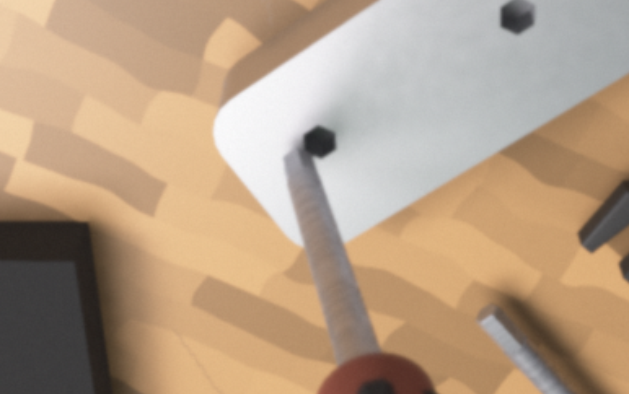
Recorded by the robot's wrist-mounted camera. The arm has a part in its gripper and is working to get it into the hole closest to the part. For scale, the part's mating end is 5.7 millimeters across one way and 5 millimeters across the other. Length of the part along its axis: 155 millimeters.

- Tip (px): (297, 162)
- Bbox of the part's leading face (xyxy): [282, 147, 312, 177]
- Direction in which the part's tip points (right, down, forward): [-0.15, -0.53, 0.84]
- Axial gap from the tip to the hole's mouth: 3.0 mm
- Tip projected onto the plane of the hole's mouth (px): (298, 154)
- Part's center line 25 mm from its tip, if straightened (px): (291, 233)
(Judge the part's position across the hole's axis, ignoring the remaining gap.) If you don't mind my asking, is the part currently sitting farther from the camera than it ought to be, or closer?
farther
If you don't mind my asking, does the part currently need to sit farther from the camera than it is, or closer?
closer
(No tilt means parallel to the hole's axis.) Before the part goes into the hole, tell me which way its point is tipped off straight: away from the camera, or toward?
Away
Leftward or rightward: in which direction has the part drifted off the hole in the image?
Leftward
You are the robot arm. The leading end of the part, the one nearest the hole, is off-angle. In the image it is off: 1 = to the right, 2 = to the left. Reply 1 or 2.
2
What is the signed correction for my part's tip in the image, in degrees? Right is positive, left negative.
8°
